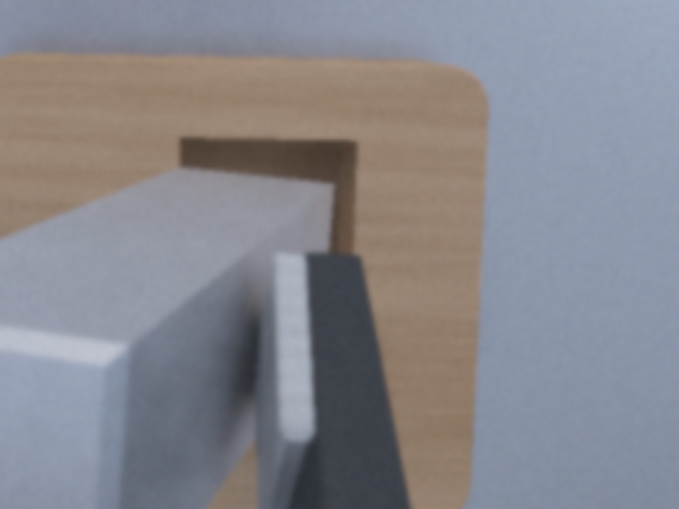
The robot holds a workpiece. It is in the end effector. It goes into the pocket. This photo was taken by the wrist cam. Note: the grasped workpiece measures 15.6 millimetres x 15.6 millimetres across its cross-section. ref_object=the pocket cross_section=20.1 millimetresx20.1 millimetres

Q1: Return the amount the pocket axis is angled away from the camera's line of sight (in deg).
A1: 11°

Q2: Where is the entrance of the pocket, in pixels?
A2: (266, 226)

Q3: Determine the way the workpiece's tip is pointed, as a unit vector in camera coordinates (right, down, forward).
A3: [0.30, -0.10, 0.95]

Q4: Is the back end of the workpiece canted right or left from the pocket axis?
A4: Left

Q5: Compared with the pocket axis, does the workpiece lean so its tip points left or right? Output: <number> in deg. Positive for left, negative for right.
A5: -17

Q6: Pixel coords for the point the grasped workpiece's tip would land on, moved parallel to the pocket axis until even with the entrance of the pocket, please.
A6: (238, 223)

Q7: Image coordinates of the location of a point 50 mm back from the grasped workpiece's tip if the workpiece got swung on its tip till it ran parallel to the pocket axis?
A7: (317, 404)

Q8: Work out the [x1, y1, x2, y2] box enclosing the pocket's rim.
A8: [175, 137, 357, 315]

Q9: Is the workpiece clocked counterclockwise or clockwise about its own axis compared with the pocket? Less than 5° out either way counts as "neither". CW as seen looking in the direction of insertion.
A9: neither

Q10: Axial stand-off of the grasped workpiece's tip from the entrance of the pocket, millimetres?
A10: Unclear from nearly end-on: about 6 to 22 mm. A look from the side would help.

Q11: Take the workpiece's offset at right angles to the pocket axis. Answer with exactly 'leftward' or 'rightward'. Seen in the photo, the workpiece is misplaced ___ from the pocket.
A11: leftward

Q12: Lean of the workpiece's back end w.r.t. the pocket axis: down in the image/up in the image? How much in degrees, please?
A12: 0°

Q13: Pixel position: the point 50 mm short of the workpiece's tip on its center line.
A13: (81, 387)
